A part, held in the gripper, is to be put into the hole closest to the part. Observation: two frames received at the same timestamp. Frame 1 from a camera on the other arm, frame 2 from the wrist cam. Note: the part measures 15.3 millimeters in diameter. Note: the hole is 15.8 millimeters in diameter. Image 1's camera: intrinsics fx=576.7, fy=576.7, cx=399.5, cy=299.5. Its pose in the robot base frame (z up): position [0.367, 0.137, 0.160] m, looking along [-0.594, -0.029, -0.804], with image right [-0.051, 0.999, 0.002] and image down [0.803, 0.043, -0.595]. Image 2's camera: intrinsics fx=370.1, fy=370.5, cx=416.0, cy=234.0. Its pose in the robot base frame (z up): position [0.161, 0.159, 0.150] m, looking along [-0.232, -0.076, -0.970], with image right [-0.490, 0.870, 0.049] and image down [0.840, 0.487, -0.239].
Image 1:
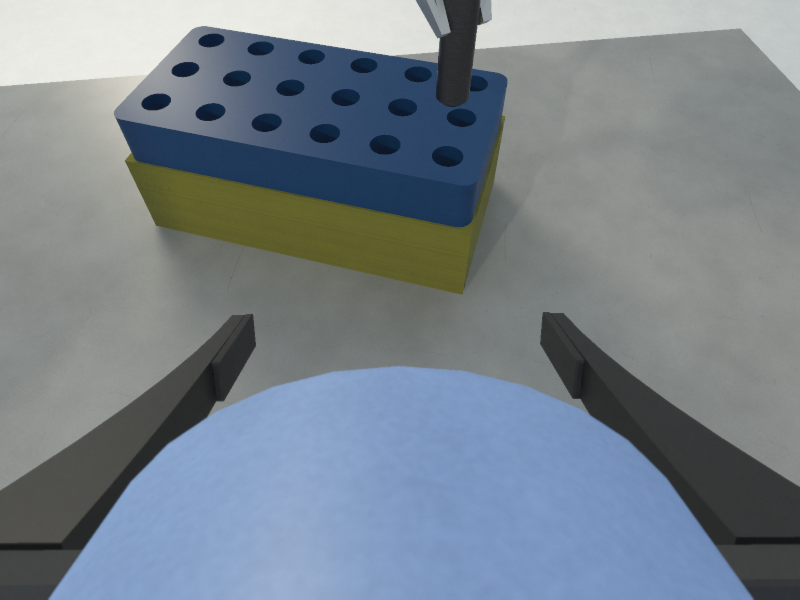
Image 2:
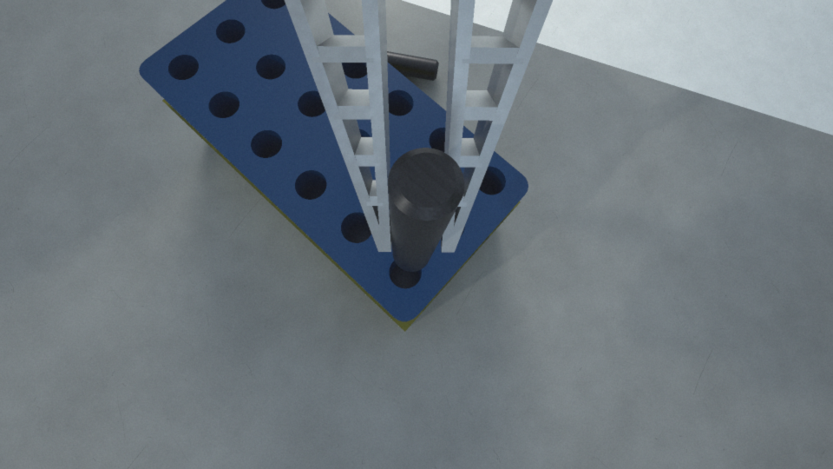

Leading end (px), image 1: (451, 99)
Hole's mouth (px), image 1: (447, 156)
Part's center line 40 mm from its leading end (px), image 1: (460, 13)
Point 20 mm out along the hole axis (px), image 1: (450, 122)
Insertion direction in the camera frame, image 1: [0.00, 0.59, 0.80]
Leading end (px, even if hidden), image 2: (411, 253)
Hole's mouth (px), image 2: (405, 272)
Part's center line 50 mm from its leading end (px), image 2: (418, 221)
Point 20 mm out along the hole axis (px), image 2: (406, 265)
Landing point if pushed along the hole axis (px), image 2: (409, 265)
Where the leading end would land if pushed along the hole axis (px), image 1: (447, 151)

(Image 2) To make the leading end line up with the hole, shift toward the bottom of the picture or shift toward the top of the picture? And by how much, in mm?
Down, 3.4 mm

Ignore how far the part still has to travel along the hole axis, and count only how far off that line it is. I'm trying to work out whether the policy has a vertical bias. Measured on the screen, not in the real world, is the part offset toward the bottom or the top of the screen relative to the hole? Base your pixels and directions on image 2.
Top

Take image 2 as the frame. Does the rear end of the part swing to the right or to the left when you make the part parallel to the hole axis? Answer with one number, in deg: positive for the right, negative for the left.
0

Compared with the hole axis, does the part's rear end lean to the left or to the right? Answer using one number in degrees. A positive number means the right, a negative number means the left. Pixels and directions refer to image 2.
0

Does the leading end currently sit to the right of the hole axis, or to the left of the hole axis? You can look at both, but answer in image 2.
Right
